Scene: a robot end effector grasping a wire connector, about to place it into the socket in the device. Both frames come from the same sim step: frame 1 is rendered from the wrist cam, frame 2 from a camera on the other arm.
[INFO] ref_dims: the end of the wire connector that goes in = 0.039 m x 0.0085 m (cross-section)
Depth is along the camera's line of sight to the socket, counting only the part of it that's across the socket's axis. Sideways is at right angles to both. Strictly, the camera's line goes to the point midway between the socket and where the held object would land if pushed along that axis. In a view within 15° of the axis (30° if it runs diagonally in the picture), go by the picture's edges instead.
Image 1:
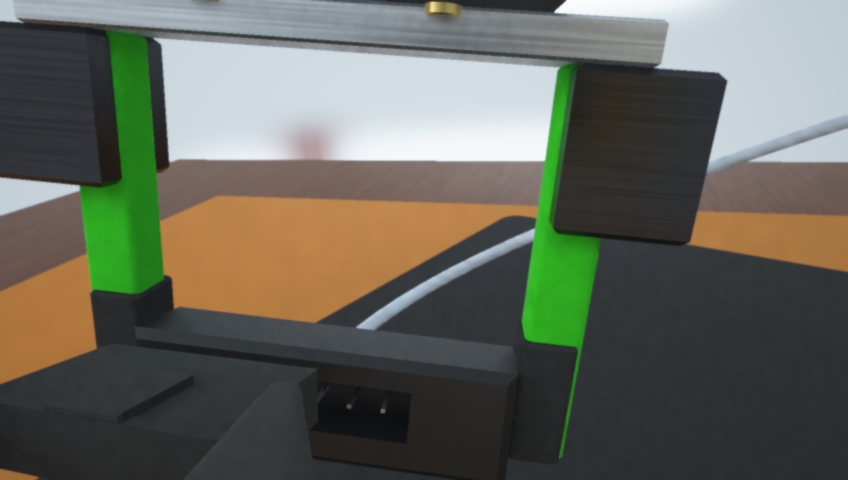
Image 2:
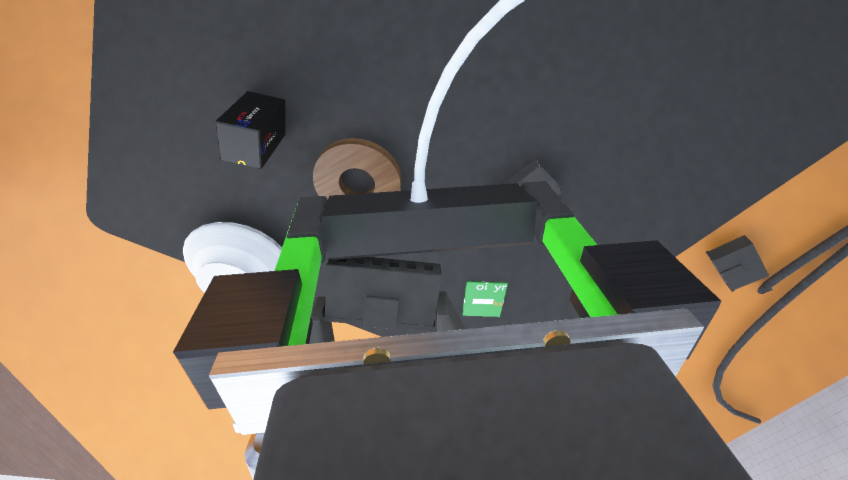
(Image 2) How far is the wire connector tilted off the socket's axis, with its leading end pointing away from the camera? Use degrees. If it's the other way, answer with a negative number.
-1
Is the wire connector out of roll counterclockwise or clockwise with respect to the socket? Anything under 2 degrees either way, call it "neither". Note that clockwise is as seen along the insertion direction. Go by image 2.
counterclockwise
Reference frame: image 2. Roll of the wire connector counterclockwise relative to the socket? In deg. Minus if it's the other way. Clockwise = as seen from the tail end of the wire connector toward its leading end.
4
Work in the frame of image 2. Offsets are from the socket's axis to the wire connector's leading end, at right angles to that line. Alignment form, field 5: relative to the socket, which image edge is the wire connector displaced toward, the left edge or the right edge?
Left edge
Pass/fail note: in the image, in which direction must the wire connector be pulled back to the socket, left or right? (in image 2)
Right
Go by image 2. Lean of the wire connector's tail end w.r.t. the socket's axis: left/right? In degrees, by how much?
left, 9 degrees
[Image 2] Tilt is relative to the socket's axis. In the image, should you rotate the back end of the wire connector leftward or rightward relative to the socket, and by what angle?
Rightward, 9°
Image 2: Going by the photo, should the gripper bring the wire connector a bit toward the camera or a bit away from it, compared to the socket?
A bit away from the camera, 4.8 mm.
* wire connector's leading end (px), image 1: (210, 379)
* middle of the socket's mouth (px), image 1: (296, 403)
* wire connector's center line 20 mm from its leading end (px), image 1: (107, 438)
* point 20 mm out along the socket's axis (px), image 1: (244, 466)
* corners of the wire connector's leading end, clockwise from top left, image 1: (113, 342), (318, 368), (318, 420), (115, 389)
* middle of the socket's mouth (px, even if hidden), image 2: (421, 242)
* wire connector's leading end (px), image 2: (385, 263)
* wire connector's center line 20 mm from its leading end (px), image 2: (380, 310)
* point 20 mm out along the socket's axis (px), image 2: (423, 290)
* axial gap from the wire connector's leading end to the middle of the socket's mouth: 5.0 mm
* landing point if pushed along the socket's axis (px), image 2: (384, 251)
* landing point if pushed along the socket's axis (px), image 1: (225, 368)
